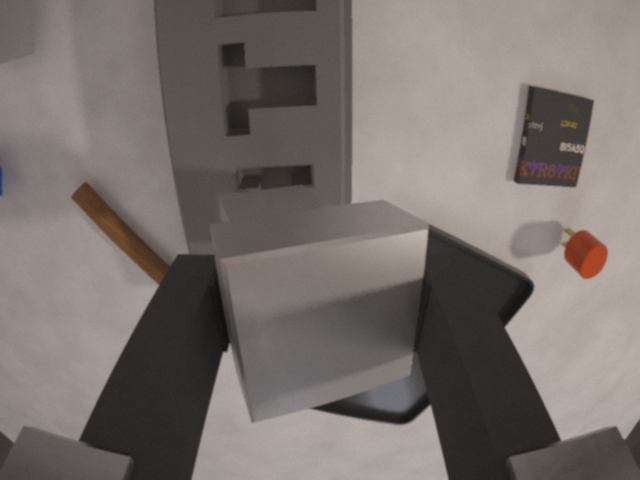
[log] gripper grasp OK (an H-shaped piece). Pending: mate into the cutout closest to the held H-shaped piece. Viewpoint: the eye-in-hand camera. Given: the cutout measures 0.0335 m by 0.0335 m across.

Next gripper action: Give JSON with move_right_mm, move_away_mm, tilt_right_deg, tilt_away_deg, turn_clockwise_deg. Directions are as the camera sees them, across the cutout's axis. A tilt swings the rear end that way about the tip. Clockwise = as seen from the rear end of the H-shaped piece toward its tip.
{"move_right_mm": 3.1, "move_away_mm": -2.9, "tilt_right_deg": -16, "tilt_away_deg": 10, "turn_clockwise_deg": -1}
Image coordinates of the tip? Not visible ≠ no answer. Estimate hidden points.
[264, 229]
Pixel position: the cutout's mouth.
[275, 202]
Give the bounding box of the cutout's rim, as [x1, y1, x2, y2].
[236, 166, 313, 236]
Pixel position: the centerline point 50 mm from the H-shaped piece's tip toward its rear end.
[303, 287]
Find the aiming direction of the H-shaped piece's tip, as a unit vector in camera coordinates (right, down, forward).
[-0.36, -0.35, 0.86]
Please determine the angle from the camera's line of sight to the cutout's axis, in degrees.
23°
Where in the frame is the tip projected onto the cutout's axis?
[272, 224]
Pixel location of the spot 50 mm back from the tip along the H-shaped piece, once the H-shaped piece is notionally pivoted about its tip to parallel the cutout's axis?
[251, 309]
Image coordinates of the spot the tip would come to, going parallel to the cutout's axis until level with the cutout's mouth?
[267, 207]
